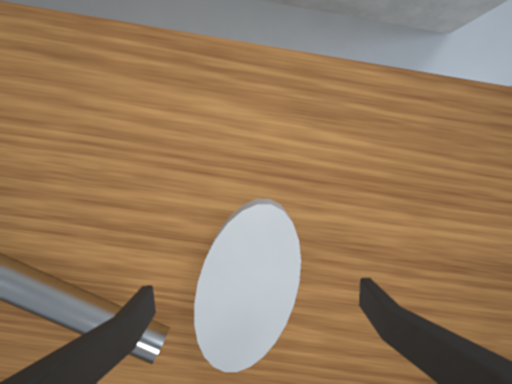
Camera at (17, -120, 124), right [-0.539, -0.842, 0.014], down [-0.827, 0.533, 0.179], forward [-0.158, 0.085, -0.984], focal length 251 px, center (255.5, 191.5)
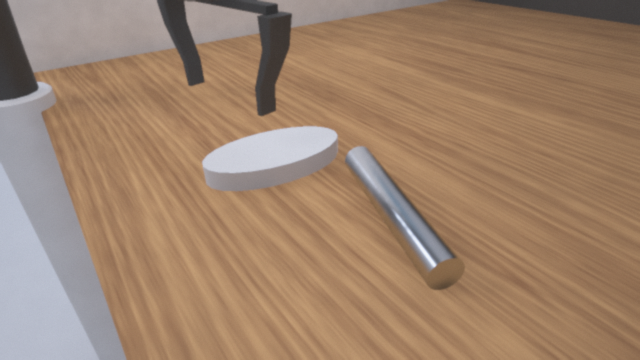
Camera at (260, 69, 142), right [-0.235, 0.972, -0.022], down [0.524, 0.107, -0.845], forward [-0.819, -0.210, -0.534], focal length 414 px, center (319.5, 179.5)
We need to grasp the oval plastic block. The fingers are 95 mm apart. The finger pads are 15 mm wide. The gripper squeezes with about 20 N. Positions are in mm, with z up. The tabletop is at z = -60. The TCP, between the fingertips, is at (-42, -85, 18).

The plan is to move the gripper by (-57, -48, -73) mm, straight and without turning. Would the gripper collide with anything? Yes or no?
Yes
